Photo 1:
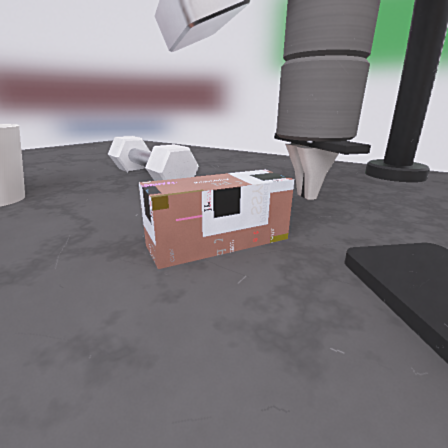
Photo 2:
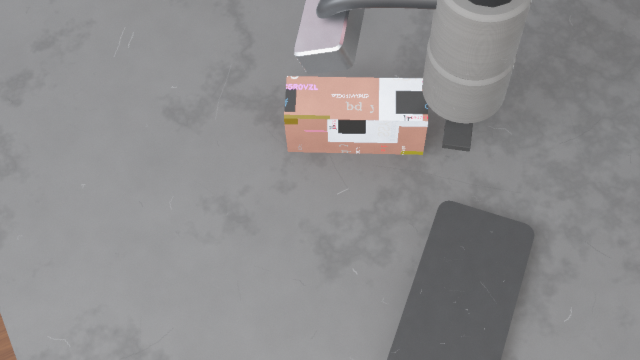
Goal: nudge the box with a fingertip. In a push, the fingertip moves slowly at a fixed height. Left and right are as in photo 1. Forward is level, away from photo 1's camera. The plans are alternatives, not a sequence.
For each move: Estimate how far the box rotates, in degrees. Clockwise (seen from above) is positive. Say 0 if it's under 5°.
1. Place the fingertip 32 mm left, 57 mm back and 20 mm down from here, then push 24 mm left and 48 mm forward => -37
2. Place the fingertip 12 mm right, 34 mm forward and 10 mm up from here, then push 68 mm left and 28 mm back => -7
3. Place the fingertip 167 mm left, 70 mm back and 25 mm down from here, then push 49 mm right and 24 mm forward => 0
